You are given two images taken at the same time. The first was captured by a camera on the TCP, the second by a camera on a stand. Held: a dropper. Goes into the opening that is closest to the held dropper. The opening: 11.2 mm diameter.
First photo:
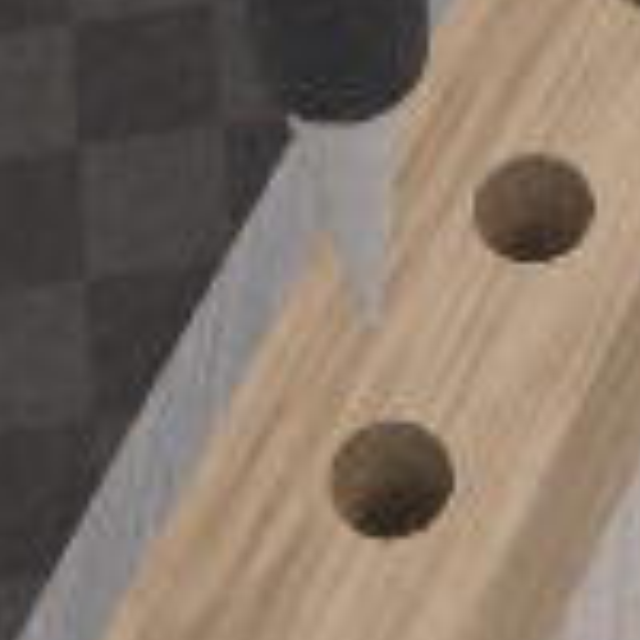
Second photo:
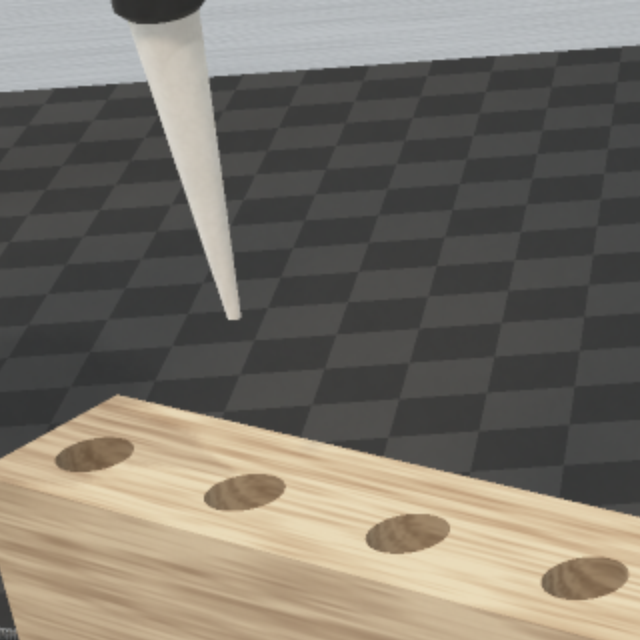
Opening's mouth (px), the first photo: [391, 479]
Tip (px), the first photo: [369, 317]
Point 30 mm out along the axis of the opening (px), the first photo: [349, 345]
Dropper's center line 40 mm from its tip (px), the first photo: [341, 65]
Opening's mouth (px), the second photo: [244, 492]
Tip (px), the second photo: [234, 317]
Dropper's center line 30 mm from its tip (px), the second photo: [183, 99]
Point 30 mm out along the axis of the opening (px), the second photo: [201, 287]
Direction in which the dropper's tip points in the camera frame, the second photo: [0.07, 0.80, 0.59]
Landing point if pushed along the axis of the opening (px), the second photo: [270, 495]
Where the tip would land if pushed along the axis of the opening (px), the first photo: [403, 436]
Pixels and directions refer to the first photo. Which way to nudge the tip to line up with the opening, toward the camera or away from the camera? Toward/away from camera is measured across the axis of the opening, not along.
Toward
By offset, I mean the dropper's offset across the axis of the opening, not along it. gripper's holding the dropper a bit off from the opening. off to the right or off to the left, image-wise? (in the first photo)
to the right
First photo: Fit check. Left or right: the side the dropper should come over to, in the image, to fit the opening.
Left
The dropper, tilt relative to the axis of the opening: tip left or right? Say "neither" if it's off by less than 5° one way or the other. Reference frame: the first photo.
neither
